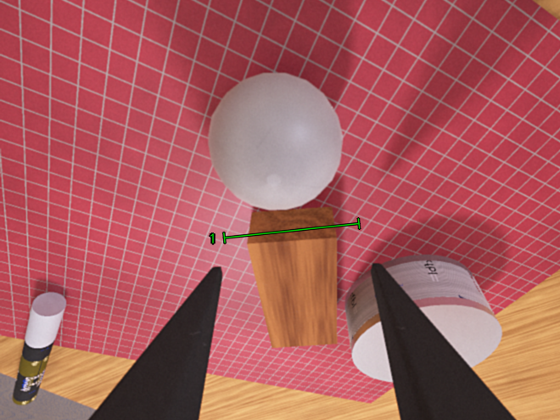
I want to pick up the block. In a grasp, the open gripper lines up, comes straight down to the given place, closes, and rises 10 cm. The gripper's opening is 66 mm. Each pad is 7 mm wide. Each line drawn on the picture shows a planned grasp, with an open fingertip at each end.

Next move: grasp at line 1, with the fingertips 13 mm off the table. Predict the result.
It's held firmly, and lifts cleanly.
